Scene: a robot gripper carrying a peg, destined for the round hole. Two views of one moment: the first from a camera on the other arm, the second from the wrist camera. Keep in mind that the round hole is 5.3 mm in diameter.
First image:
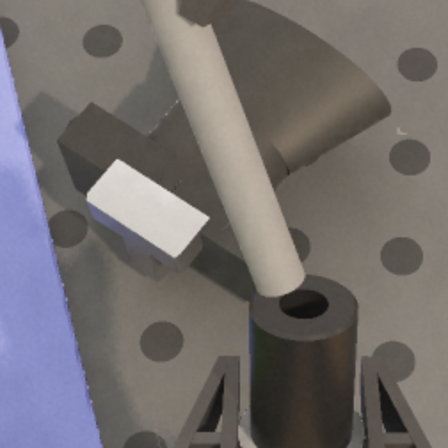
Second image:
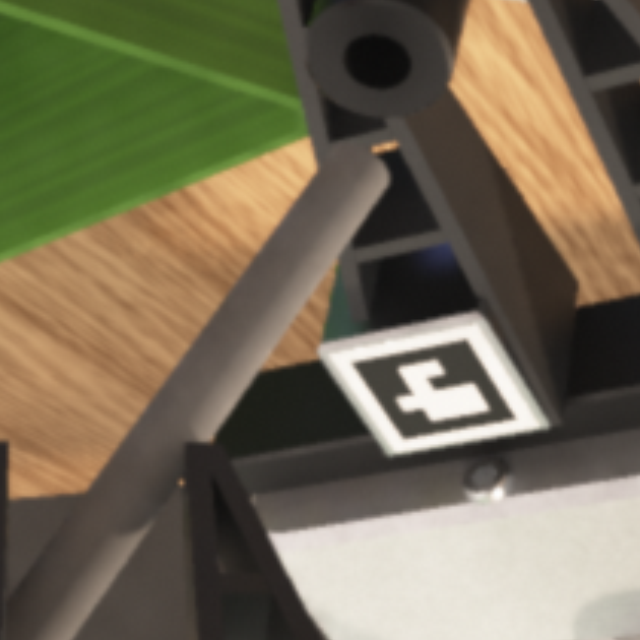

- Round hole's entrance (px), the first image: (303,304)
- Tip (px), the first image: (280,281)
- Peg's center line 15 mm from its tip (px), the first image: (231,155)
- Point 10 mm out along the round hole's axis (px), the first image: (305,225)
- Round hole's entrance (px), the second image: (377,62)
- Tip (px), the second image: (359,167)
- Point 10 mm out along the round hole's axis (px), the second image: (353,146)
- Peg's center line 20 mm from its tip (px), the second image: (230,350)
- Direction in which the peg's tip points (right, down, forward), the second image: [0.52, -0.72, 0.47]
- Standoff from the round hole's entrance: 6 mm
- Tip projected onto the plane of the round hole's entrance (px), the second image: (373,115)
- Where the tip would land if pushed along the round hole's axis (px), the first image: (280,330)

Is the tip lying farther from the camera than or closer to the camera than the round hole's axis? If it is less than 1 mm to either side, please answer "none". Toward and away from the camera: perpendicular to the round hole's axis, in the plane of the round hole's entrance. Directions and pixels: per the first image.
Closer

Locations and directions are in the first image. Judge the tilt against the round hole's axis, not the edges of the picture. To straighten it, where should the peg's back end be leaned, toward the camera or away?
It should be leaned toward the camera.

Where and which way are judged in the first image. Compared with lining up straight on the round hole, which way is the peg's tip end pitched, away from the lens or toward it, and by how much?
Toward the lens, 2°

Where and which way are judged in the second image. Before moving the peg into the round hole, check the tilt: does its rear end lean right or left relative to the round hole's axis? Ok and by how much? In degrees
16 deg left
